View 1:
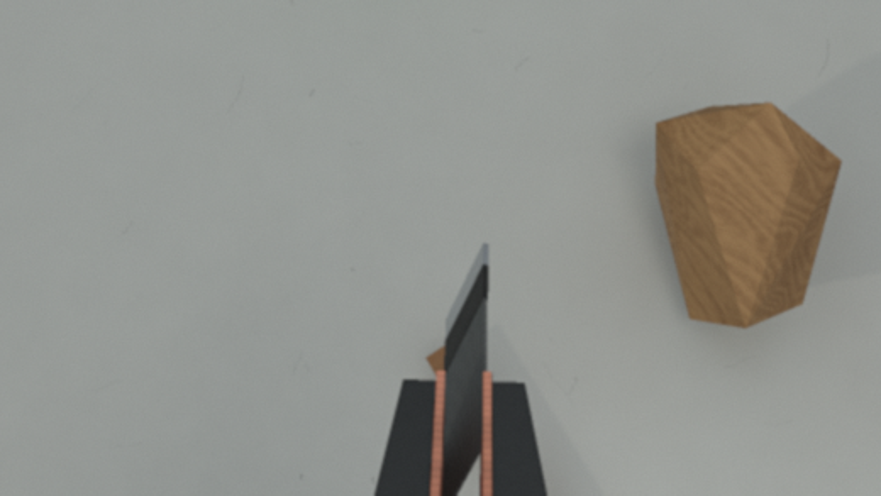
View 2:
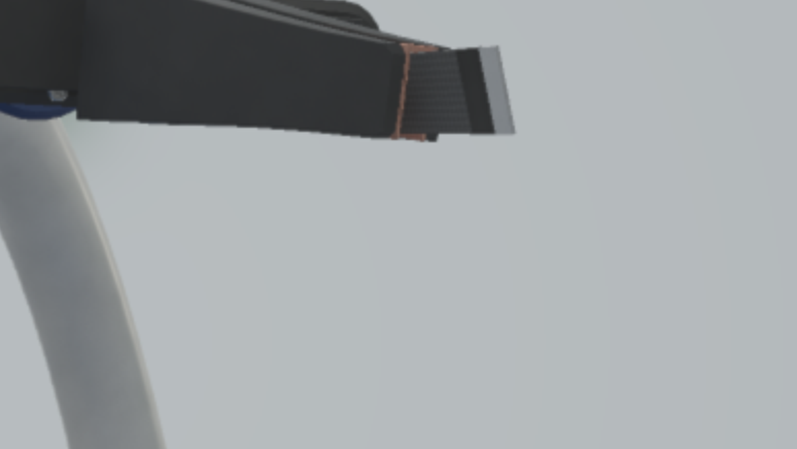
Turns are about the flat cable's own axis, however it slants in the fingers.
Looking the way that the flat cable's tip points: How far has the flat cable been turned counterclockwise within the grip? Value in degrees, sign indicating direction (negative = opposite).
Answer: -19.2
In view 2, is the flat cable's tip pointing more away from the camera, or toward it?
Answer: Toward
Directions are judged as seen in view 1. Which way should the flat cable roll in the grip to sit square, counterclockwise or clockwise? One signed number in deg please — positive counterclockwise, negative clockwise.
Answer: 19.2
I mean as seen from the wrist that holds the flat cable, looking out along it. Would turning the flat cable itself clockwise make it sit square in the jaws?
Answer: No
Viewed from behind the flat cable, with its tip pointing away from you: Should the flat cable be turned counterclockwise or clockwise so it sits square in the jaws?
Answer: Counterclockwise
